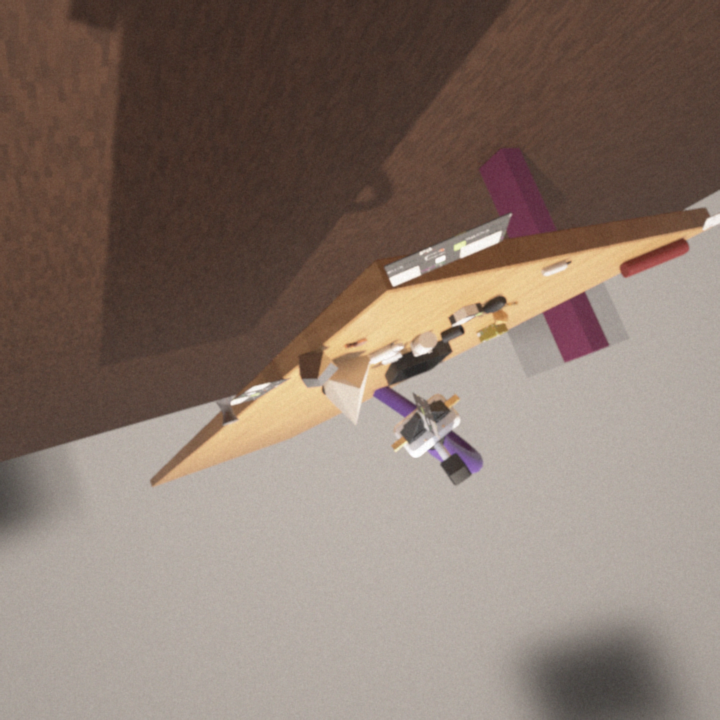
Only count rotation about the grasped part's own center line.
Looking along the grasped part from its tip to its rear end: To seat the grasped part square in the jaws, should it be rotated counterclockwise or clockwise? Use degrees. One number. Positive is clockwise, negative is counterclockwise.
-18
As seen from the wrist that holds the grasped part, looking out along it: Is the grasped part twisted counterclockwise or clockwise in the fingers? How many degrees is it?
Counterclockwise, 18°
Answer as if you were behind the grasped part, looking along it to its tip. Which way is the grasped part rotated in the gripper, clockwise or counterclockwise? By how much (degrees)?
Counterclockwise, 18°
